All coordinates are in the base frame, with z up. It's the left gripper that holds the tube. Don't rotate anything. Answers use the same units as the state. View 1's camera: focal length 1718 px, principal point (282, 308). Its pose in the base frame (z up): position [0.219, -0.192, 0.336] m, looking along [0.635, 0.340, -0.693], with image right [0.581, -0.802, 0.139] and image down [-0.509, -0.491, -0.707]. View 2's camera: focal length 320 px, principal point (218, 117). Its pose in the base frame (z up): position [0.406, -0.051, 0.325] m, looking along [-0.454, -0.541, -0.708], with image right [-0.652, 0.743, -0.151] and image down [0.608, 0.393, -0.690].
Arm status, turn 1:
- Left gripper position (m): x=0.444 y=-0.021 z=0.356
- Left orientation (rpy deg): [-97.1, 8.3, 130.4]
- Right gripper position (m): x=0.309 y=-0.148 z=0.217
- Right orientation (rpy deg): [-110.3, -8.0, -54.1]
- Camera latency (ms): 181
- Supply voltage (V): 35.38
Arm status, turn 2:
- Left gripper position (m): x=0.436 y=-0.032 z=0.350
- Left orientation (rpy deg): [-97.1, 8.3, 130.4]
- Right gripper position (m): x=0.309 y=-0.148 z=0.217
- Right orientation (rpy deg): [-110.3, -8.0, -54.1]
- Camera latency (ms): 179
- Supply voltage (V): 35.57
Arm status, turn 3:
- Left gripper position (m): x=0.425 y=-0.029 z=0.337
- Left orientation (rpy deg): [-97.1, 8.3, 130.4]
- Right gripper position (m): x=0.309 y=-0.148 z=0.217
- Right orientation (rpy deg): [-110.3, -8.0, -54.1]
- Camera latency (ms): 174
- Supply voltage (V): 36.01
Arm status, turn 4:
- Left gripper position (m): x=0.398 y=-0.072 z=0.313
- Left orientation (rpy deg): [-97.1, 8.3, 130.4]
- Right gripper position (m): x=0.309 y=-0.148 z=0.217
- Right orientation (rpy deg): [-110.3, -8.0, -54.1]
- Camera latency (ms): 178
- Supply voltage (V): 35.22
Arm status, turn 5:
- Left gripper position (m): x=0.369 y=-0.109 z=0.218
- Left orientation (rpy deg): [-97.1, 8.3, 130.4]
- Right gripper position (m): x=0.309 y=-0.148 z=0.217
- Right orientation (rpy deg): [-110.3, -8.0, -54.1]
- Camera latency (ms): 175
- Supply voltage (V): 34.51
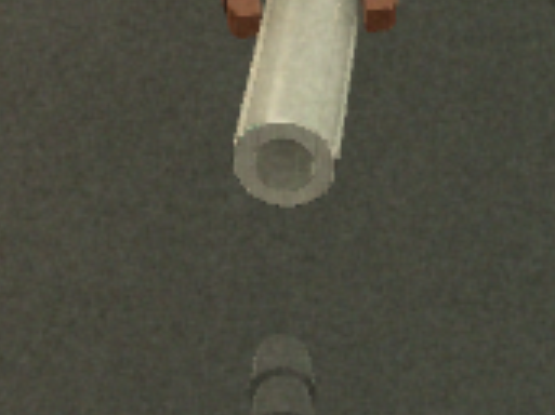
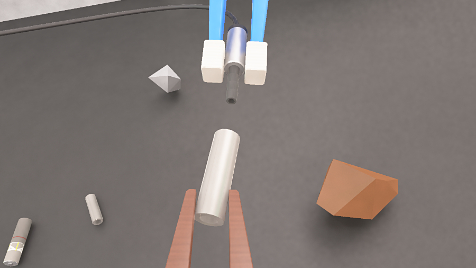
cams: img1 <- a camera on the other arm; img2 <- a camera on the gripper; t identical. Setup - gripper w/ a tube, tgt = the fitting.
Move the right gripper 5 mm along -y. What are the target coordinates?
x=0.309 y=-0.153 z=0.217
